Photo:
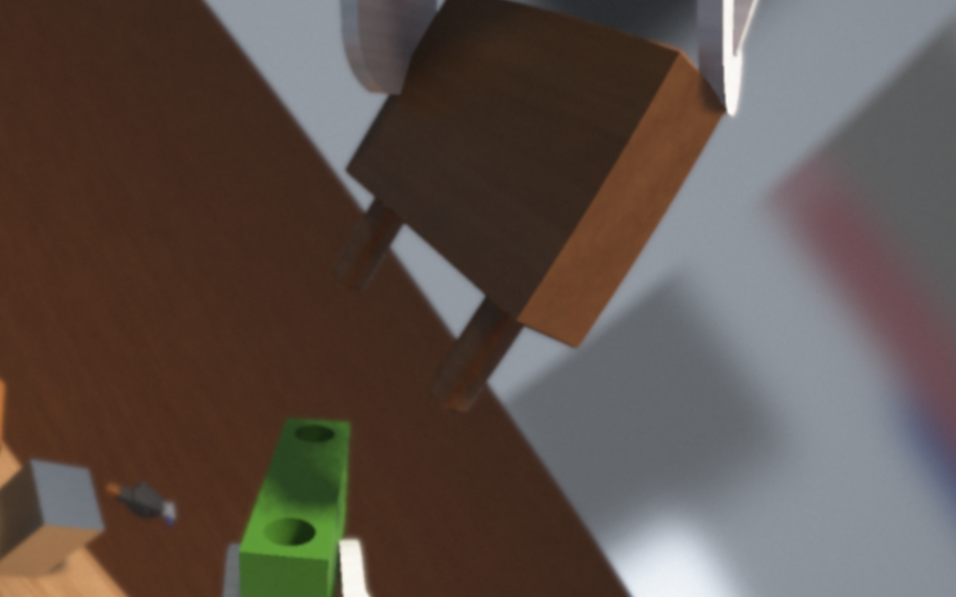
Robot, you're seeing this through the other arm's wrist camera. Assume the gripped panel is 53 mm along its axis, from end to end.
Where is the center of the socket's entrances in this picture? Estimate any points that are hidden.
[303, 476]
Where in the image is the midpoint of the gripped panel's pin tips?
[390, 334]
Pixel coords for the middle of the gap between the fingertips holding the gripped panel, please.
[539, 99]
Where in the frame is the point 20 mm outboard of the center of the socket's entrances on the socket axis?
[306, 366]
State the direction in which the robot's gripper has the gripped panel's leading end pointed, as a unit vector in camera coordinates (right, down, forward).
[-0.49, 0.83, 0.26]
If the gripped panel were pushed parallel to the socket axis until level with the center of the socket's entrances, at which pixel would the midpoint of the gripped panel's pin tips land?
[380, 483]
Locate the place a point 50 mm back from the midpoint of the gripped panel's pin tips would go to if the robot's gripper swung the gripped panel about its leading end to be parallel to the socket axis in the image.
[404, 2]
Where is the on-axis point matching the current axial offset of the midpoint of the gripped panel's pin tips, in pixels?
[307, 328]
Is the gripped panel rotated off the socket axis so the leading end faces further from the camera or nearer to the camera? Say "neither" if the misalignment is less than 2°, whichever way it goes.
further
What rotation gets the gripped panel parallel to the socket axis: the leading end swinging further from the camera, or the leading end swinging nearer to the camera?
nearer
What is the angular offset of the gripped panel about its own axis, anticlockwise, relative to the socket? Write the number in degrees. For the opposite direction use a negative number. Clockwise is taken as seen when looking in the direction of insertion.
31
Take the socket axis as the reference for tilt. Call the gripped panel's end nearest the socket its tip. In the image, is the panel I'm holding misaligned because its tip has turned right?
No
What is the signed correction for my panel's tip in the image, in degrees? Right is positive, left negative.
28°
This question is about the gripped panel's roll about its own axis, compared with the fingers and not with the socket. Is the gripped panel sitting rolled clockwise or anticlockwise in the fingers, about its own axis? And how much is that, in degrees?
clockwise, 22°
